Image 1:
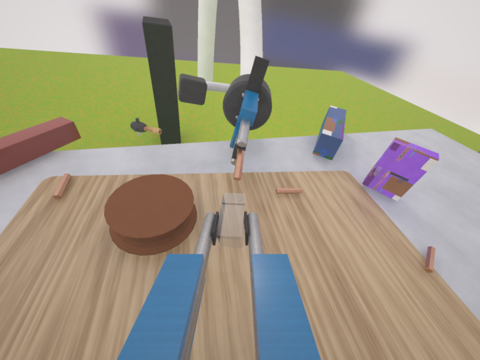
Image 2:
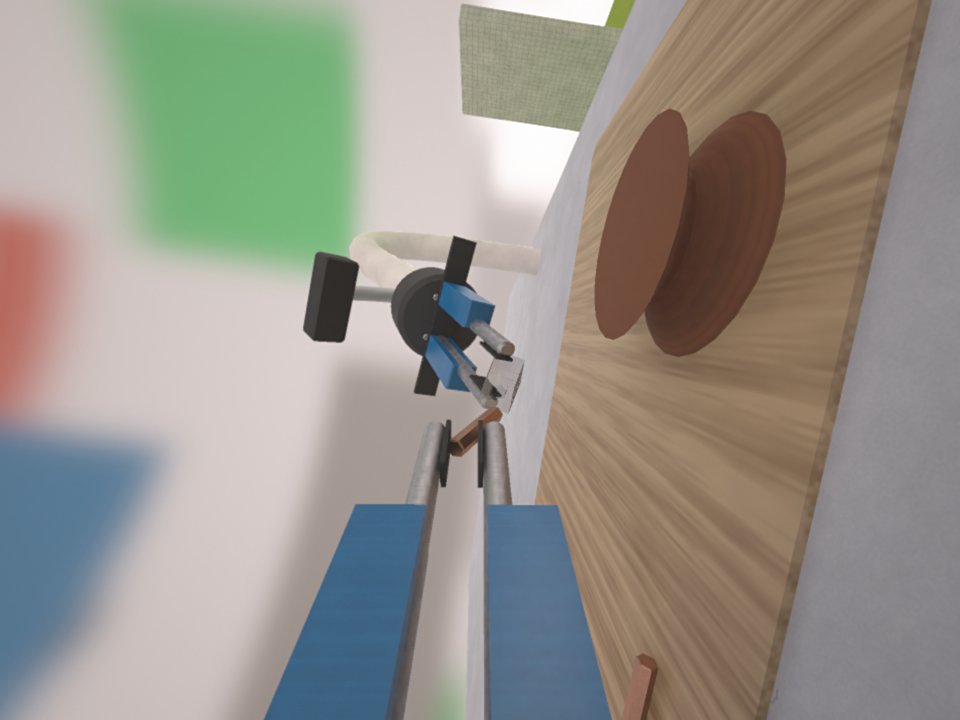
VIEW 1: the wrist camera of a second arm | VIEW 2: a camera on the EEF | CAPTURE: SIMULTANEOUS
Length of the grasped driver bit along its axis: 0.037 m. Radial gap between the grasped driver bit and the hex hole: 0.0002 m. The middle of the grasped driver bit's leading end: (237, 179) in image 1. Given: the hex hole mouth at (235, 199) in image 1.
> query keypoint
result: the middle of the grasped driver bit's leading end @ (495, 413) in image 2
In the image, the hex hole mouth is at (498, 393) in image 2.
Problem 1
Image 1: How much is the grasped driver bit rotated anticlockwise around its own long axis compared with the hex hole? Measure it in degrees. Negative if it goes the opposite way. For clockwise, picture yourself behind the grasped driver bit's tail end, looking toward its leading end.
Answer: -3
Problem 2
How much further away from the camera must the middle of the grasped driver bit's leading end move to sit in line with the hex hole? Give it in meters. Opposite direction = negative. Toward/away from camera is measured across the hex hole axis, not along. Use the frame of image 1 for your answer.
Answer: -0.0016
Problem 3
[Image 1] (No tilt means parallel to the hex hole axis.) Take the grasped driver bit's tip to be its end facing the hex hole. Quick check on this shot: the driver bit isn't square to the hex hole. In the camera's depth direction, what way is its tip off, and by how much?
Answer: Away from the camera, 17°
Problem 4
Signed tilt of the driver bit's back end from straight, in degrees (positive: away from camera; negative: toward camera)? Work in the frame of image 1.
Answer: -17°
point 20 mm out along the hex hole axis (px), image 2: (493, 409)
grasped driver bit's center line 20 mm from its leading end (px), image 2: (475, 431)
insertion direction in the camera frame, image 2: [0.16, -0.30, 0.94]
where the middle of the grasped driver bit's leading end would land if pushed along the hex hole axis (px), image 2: (501, 393)
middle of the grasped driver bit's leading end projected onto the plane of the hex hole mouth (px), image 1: (234, 200)
